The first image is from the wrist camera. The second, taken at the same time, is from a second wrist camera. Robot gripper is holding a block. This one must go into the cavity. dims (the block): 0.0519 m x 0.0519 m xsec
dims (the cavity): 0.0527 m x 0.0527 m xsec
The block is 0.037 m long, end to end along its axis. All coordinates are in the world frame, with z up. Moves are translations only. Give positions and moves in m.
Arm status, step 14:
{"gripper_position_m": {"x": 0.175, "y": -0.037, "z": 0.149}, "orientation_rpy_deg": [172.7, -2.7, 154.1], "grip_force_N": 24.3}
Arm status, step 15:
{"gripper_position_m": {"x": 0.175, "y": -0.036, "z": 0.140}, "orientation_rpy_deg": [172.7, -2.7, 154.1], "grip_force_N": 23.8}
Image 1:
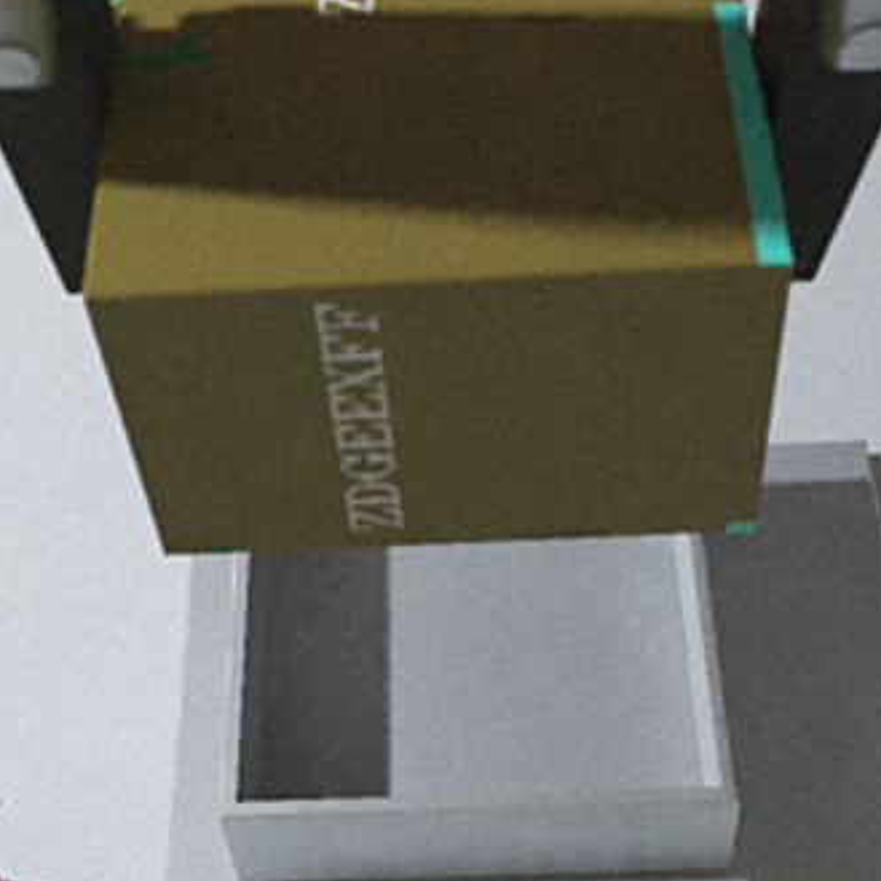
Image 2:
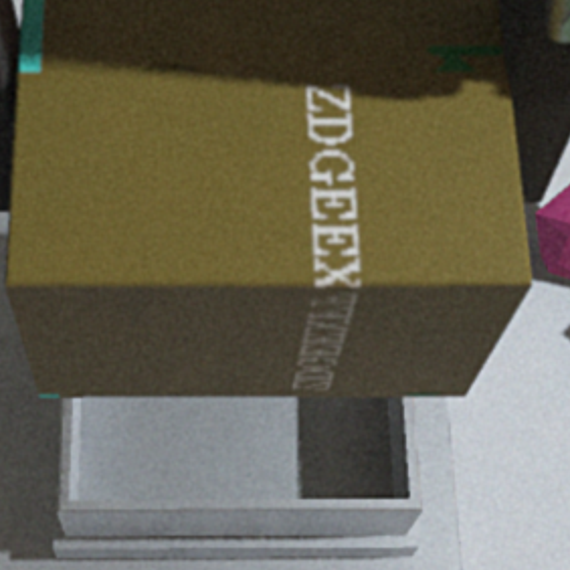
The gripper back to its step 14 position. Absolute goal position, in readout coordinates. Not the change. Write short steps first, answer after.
Now at {"x": 0.175, "y": -0.036, "z": 0.140}
Move by {"x": 0.000, "y": -0.001, "z": 0.009}
x: 0.175 + 0.000 = 0.175
y: -0.036 - 0.001 = -0.037
z: 0.140 + 0.009 = 0.149
Final answer: {"x": 0.175, "y": -0.037, "z": 0.149}
